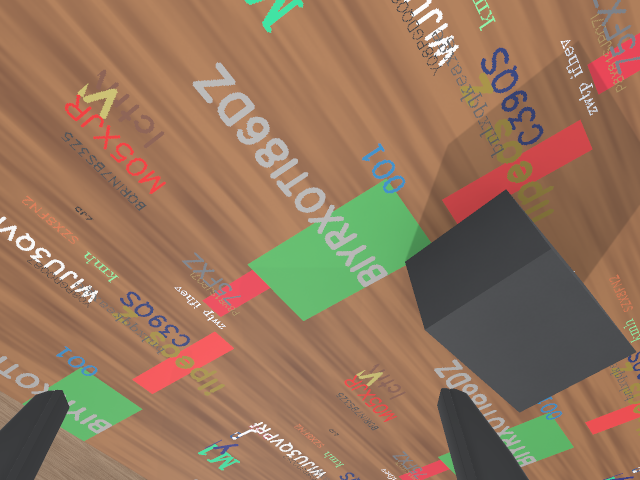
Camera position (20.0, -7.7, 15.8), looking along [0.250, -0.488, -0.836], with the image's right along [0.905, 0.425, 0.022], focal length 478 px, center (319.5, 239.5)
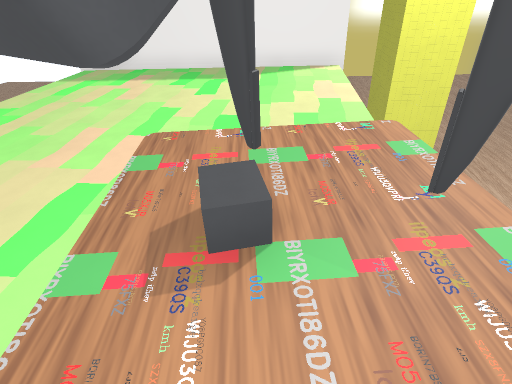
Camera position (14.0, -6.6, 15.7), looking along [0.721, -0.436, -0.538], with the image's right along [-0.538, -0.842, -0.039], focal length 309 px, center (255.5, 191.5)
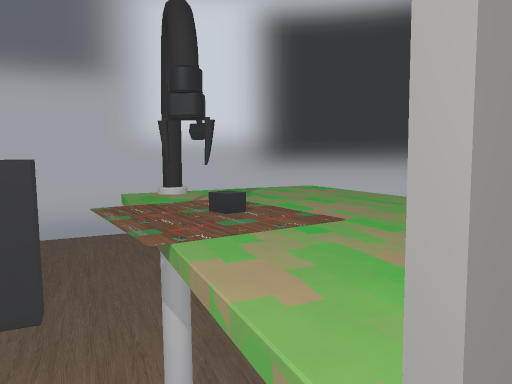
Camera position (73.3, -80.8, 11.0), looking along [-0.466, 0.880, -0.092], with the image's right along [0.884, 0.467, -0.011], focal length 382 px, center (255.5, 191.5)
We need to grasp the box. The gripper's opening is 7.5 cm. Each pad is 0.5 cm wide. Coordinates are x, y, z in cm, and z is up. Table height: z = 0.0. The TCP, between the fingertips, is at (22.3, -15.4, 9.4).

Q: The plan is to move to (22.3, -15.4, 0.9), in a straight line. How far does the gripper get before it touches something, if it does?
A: All the way

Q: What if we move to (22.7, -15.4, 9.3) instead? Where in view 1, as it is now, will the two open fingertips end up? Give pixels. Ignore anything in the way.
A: (90, 400) and (454, 398)

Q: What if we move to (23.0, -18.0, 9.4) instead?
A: (81, 472) and (405, 469)

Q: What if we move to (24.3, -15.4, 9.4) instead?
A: (164, 422) and (516, 420)

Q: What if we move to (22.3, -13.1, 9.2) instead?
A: (94, 309) and (503, 309)
